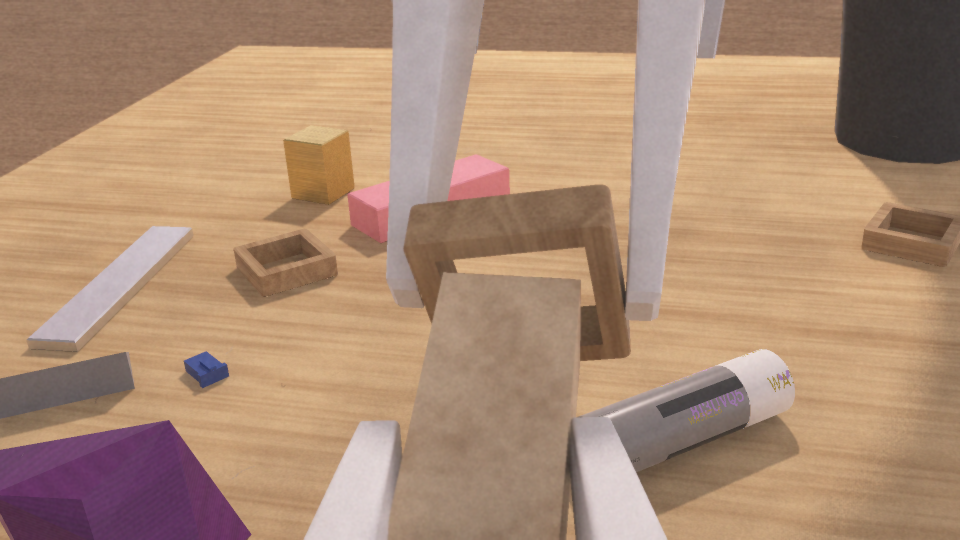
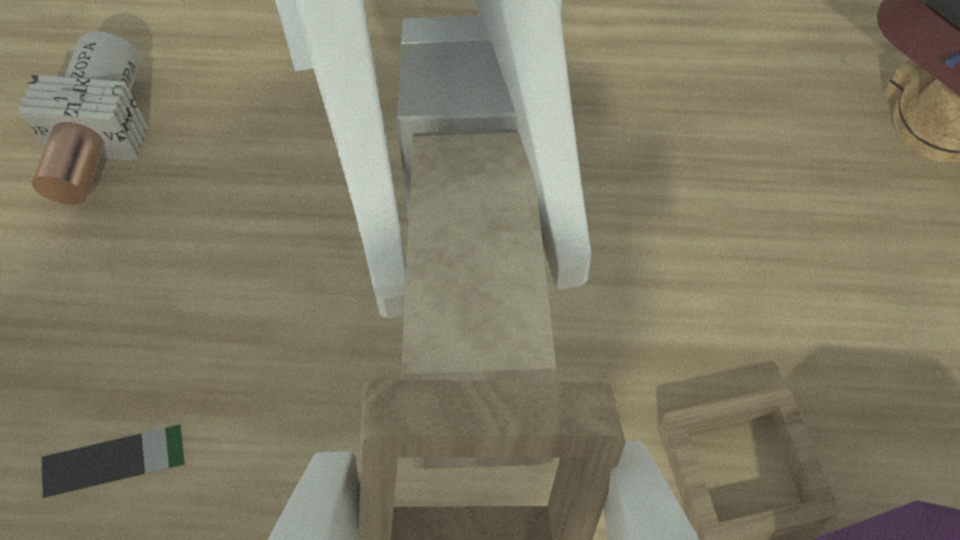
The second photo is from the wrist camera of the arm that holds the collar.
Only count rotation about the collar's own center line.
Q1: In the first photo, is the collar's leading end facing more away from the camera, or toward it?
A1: Toward
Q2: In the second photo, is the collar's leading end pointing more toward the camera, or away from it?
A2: Away
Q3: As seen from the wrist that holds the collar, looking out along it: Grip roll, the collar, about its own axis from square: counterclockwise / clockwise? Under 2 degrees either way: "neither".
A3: Clockwise
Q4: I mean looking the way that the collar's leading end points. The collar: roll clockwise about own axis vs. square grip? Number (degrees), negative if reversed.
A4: 8
